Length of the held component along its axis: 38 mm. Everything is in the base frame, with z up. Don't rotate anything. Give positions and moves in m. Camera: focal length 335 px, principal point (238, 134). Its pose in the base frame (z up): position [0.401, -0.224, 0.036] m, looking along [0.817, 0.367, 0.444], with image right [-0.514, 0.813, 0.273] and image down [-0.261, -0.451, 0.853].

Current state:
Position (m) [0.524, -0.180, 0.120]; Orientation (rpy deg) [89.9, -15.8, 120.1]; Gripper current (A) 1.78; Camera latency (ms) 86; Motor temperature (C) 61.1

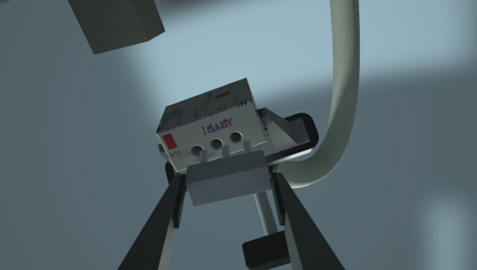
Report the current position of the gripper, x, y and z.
[0.524, -0.180, 0.120]
